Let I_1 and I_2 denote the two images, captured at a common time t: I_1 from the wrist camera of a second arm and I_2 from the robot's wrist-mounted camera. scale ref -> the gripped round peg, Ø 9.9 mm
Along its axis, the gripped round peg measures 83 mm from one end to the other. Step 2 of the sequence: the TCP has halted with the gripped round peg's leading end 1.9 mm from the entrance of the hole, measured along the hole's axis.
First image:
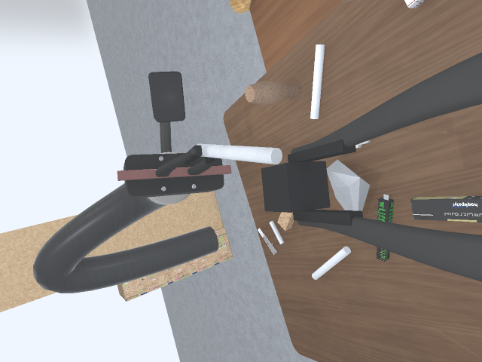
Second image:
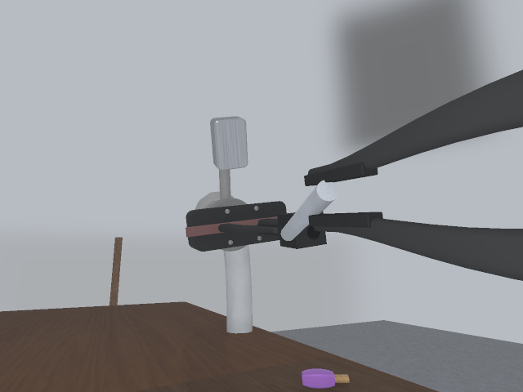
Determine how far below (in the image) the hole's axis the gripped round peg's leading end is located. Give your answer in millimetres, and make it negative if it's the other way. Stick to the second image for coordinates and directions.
2.6

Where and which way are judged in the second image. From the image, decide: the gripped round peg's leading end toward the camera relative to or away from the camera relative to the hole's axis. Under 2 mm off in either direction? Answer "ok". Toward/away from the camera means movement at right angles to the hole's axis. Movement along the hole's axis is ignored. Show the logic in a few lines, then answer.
The second image: tip at [288, 233], hole at [314, 232]
The first image: tip at [276, 156], hole at [284, 192]
Let g be the gap along the axis, d the offset away from the second image's camera, and s the offset downward in the second image
s ≈ 2.6 mm
In the second image it looks -17.3 mm out along the axis: 0.52 g + 0.85 d - 0.01 s = -17.3
In the first image it looks 2.8 mm out along the axis: 0.52 g - 0.19 d - 0.83 s = 2.8
Solving: g = 1.7 mm, d = -21.4 mm
Answer: toward

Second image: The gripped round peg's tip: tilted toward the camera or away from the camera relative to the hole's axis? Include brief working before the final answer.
Tip at [288, 233]
50 mm back along its center line: [307, 212]
If it were straight, that would be at [330, 237]
The difference has a component of 21.0 px toward the camera
At about 1.62 px/mm, that's 21.0 / 1.62 = 13.0 mm
Its tail end leans asin(13.0 / 50) = 15° that way, so its tip points away from the camera
Answer: away

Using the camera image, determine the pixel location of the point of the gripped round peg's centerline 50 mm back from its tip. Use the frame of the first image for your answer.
[225, 152]

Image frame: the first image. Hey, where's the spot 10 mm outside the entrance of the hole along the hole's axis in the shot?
[275, 192]

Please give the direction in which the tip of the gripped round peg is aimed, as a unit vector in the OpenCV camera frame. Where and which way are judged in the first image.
[0.66, 0.12, -0.75]

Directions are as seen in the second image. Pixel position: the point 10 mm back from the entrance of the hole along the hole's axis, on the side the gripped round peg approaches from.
[322, 232]

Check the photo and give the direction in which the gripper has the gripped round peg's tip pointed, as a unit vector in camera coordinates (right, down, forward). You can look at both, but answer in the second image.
[-0.13, 0.34, 0.93]

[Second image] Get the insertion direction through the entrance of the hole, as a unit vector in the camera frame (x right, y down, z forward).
[-0.38, 0.07, 0.92]

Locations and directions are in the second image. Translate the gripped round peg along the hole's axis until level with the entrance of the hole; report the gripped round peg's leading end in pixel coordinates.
[286, 233]

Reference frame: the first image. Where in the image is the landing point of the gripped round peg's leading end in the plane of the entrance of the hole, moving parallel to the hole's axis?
[278, 155]
